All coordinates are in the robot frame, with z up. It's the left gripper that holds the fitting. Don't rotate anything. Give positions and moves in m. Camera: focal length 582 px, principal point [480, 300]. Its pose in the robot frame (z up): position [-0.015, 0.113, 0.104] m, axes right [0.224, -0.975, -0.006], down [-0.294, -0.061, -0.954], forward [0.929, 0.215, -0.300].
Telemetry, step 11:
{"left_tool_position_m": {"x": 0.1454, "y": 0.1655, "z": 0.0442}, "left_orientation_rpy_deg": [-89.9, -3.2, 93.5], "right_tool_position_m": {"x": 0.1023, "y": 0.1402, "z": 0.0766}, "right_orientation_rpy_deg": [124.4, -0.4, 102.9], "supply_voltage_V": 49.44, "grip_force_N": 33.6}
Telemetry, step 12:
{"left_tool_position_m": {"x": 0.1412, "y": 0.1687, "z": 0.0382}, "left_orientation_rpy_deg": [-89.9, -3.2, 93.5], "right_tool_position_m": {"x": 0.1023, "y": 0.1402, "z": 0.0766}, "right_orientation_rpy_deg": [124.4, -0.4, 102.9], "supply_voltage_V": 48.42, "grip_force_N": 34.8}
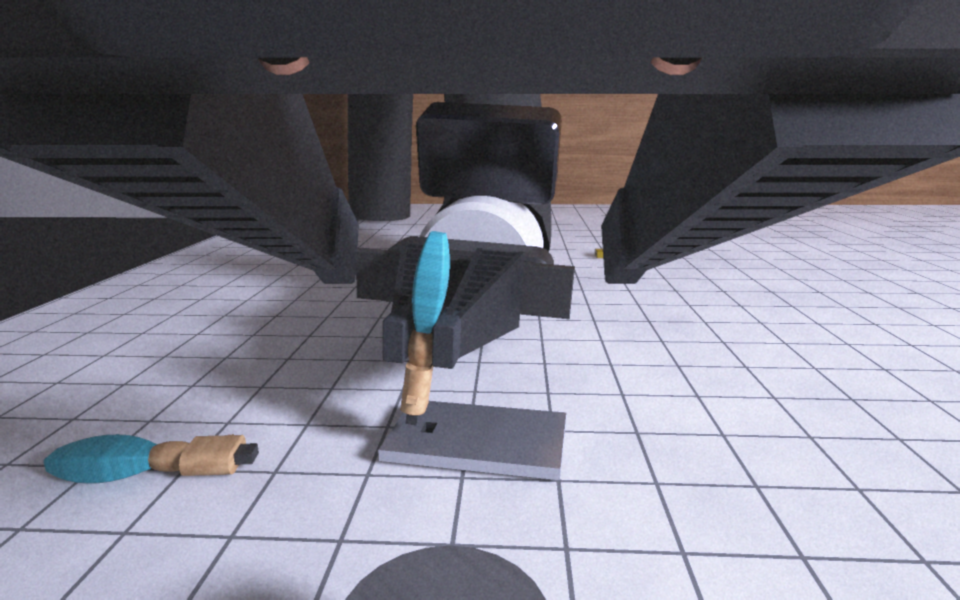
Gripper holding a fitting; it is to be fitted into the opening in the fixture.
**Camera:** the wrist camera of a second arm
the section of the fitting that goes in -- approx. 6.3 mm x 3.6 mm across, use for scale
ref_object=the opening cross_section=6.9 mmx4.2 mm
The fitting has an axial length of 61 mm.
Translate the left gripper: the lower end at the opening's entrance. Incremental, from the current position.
{"x": 0.0056, "y": -0.0036, "z": -0.0051}

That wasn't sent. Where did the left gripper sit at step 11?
{"x": 0.1454, "y": 0.1655, "z": 0.0442}
